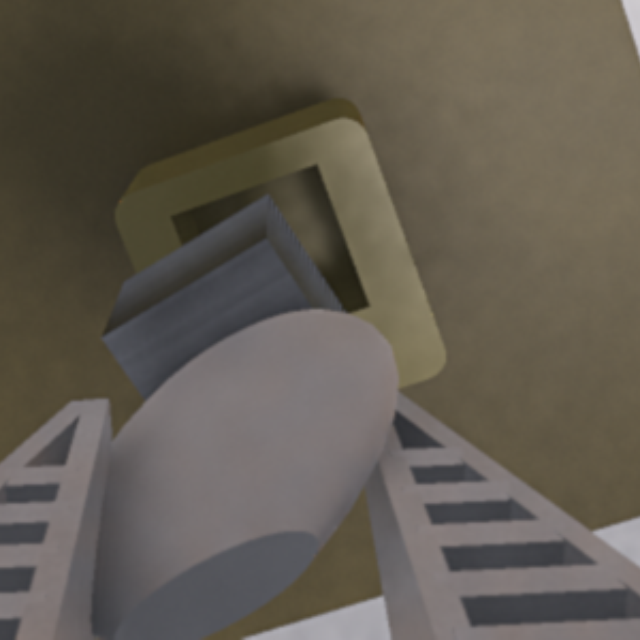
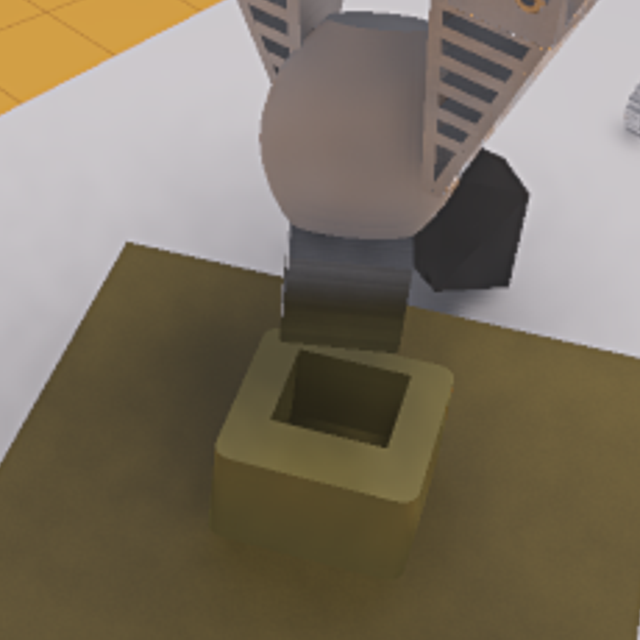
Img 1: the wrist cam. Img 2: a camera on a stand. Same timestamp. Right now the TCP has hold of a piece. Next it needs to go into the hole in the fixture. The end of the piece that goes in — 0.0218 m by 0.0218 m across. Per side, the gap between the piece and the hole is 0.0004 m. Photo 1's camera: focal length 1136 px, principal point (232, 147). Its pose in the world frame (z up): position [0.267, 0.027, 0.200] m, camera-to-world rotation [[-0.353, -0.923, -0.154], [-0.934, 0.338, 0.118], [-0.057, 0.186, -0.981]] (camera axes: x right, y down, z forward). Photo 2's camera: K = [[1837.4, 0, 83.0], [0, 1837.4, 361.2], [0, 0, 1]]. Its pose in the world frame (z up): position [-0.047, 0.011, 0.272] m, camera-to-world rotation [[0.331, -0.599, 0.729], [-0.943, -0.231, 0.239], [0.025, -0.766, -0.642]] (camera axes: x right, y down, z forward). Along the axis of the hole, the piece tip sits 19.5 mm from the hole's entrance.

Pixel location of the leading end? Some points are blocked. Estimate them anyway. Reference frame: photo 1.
(242, 304)
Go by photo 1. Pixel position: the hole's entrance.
(270, 261)
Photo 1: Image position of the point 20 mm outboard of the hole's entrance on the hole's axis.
(266, 305)
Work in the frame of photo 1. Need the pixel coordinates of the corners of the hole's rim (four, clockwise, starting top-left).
(170, 216), (317, 163), (370, 306), (225, 355)
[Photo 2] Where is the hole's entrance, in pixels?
(341, 397)
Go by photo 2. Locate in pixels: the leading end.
(339, 311)
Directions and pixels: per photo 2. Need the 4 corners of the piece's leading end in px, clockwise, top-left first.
(286, 271), (395, 282), (395, 353), (281, 342)
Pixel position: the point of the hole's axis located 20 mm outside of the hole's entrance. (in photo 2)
(354, 316)
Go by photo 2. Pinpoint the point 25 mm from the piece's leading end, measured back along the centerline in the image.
(355, 204)
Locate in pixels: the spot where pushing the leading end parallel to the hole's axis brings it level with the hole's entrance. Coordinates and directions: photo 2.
(328, 390)
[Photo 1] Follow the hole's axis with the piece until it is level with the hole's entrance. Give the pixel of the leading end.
(248, 261)
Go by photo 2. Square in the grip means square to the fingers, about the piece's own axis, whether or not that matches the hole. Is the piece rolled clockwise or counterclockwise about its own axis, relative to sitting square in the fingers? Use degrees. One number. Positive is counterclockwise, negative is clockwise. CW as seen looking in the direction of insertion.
30
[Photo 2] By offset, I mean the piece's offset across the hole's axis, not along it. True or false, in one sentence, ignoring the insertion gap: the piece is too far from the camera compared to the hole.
True, it is too far from the camera.
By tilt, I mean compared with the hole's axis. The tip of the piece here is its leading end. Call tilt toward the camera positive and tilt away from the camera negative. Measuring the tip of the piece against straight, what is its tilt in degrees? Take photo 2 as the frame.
-2°
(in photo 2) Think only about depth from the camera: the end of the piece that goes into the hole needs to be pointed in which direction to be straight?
Toward the camera
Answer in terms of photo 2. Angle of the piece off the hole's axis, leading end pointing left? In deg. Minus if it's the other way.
0
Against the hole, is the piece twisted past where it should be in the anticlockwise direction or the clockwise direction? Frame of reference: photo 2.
anticlockwise
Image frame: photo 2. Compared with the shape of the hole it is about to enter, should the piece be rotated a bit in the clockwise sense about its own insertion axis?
Yes
